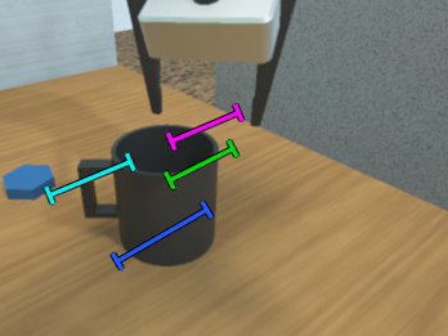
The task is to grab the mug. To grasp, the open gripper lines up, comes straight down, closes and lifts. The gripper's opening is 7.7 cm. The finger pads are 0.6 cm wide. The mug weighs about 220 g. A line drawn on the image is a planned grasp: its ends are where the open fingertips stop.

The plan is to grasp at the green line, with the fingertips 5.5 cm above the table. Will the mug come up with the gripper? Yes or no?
Yes
